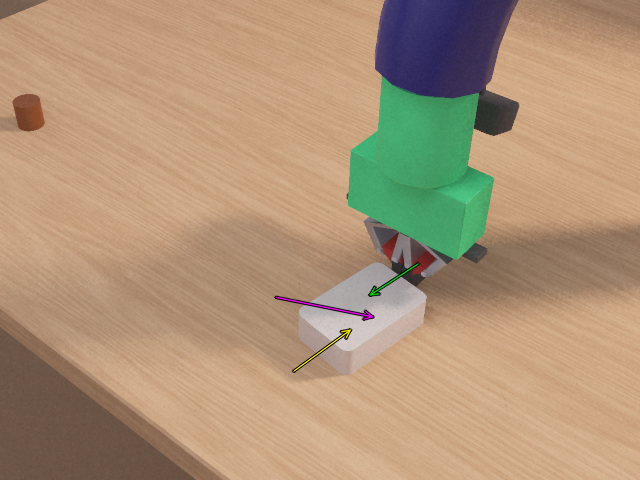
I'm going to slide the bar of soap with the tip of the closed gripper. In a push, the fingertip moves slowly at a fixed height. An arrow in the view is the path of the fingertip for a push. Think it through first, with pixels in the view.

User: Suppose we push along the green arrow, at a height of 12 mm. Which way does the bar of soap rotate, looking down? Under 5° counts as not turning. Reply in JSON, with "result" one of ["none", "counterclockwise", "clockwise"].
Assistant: Center of mass: (362, 316)
Path: (418, 263) to (370, 294)
Looking along the push, its line passes 13 mm right of the center of mass.
Pushing on the right turns it counterclockwise.
Answer: {"result": "counterclockwise"}
